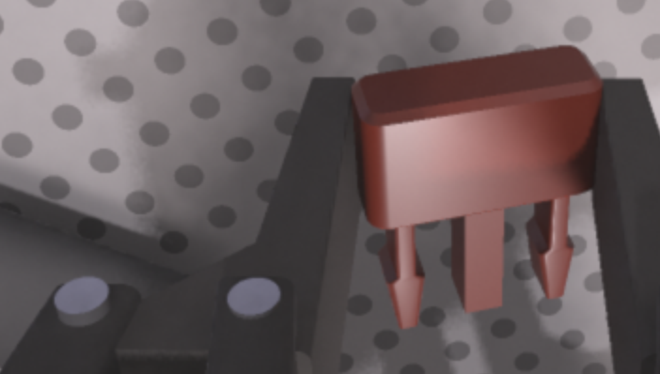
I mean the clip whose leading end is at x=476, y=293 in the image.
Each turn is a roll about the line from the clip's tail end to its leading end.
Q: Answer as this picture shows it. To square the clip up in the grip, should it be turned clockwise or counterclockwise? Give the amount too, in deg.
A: 15.9° clockwise
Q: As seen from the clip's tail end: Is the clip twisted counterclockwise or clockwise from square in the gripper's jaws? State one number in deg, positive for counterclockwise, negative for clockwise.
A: +15.9
